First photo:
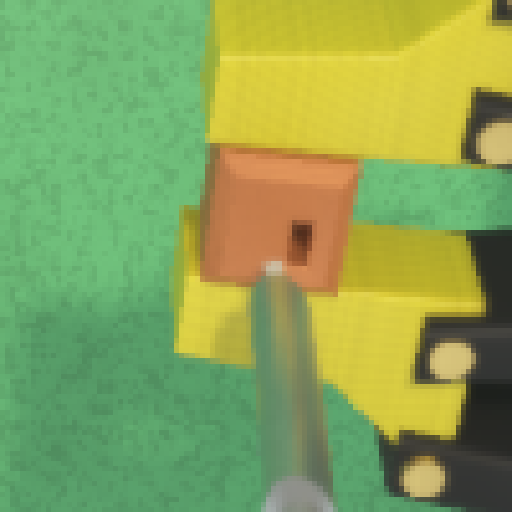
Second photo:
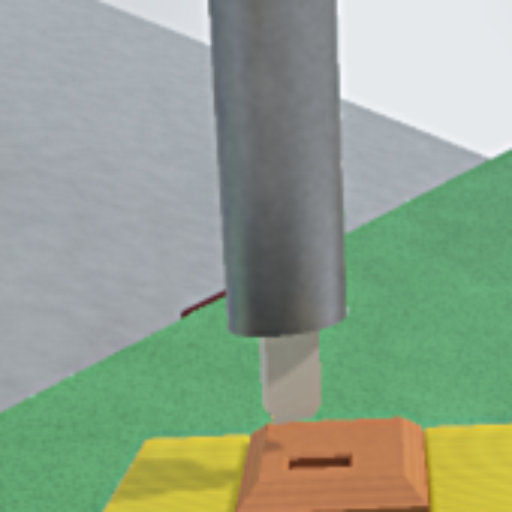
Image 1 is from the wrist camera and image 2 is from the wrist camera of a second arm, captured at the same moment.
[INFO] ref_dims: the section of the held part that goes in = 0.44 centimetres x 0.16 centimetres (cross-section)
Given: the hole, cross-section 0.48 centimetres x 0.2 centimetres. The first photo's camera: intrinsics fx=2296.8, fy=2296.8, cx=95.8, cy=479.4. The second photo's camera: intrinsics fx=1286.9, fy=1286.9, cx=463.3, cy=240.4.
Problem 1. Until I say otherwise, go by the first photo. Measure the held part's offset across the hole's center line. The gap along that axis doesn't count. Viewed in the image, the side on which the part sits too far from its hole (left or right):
Left
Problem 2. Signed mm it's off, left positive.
2.4 mm
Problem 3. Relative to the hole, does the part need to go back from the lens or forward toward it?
Forward toward the lens, 1.5 mm.
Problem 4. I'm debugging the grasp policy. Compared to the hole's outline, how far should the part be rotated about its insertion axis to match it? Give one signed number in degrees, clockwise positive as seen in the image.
23°
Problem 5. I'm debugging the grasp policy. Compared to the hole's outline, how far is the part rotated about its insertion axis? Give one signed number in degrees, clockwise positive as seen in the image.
-23°
